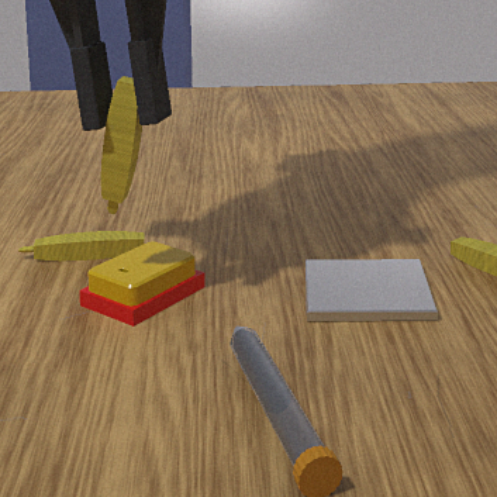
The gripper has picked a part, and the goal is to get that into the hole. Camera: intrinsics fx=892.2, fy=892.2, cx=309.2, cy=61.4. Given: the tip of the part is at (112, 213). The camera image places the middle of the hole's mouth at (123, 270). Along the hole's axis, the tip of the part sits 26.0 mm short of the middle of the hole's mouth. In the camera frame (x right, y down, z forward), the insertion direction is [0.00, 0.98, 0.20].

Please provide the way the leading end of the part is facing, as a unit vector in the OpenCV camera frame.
[-0.19, 0.94, 0.29]
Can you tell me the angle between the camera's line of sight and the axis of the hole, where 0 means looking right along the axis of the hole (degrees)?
66 degrees
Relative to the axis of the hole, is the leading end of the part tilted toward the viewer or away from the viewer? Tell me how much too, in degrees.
away, 8 degrees
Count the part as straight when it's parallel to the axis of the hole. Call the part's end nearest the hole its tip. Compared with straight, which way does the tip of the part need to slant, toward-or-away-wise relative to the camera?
Toward the camera
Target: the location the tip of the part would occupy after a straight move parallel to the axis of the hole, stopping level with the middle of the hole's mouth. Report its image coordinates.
(115, 274)
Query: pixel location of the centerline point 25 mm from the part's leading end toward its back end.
(120, 156)
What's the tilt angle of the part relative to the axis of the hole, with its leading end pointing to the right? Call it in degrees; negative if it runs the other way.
-9
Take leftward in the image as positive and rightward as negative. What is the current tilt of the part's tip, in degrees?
9°
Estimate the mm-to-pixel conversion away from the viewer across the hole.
1.0
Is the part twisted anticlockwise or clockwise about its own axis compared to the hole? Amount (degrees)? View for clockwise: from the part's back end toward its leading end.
Unclear from this view: somewhere between 6 degrees anticlockwise and 64 degrees anticlockwise. A closer look or another angle would help.
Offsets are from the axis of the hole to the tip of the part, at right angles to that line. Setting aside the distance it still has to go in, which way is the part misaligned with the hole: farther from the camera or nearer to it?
Nearer
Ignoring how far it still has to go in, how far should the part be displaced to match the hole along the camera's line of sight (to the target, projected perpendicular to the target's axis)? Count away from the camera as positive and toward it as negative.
+3.4 mm
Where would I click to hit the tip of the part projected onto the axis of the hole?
(121, 209)
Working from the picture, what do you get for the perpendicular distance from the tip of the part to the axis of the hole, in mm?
4.9 mm
